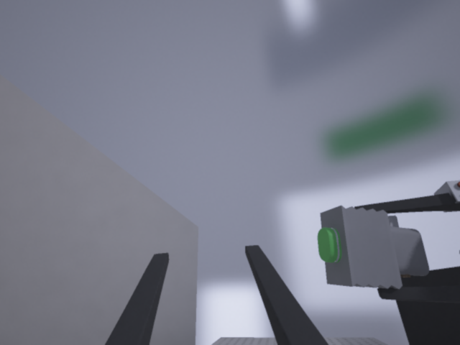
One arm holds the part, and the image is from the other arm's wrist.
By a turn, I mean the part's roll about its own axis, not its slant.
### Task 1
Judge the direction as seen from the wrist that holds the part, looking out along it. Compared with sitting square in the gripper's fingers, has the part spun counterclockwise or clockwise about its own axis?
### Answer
Counterclockwise
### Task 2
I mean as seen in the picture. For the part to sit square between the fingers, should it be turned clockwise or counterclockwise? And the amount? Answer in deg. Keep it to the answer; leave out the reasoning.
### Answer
Counterclockwise, 12°
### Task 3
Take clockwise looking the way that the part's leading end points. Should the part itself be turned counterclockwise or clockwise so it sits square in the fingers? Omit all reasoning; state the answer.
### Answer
Clockwise
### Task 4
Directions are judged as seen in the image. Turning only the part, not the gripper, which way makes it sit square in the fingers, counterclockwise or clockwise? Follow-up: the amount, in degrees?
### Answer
Counterclockwise, 12°
